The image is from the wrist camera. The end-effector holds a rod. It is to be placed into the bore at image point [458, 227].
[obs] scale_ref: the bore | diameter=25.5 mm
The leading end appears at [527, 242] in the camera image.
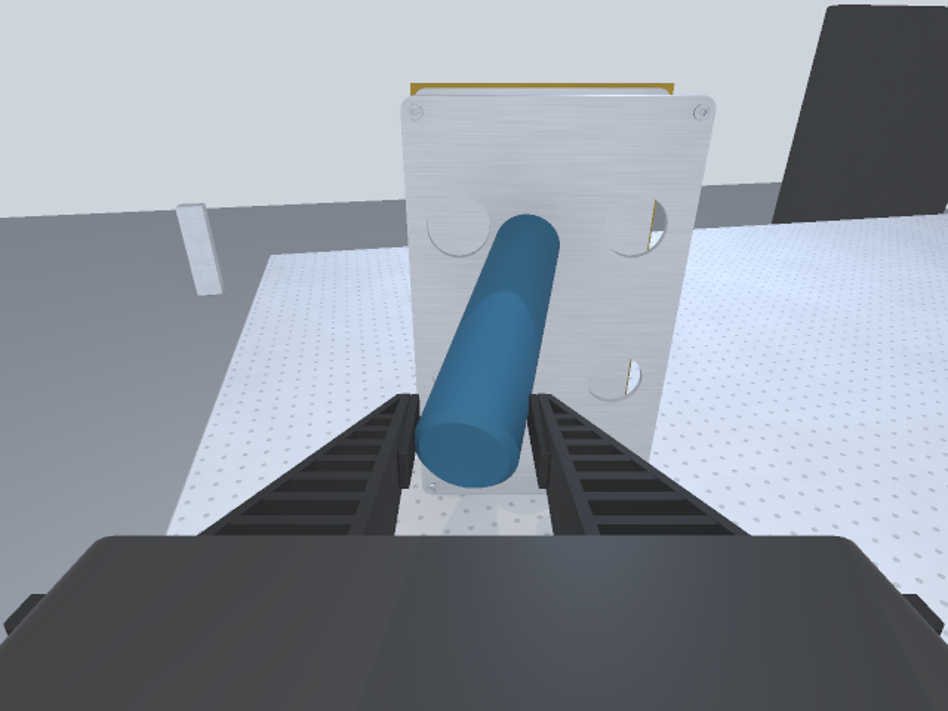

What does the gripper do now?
Tilt the rod's tail end 12.7° right and 6.9° toward the camera, pivoting on its leading end. Move the rod 26.7 mm left and 6.5 mm toward the camera. Then guide it straight in.

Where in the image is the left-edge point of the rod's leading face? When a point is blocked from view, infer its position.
[501, 243]

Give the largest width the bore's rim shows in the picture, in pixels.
63

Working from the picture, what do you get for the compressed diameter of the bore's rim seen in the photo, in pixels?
61

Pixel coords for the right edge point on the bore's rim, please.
[489, 223]

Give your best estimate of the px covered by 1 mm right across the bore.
2.5

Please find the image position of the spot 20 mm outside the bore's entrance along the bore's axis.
[457, 242]

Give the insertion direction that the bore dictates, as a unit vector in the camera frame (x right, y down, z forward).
[0.00, -0.48, 0.88]

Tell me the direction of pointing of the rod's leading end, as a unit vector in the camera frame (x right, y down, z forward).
[0.20, -0.59, 0.78]

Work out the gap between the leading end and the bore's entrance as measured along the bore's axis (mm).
10.4

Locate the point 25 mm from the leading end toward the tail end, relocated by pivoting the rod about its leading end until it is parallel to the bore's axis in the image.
[534, 264]

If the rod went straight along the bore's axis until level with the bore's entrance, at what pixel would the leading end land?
[525, 235]
